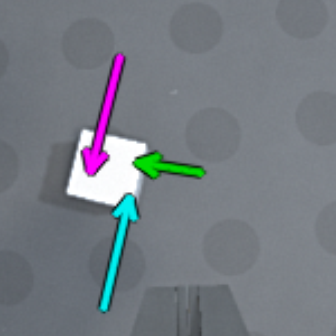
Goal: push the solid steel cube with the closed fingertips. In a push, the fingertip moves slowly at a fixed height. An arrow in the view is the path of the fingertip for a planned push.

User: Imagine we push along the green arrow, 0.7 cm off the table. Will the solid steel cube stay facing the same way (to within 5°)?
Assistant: No.
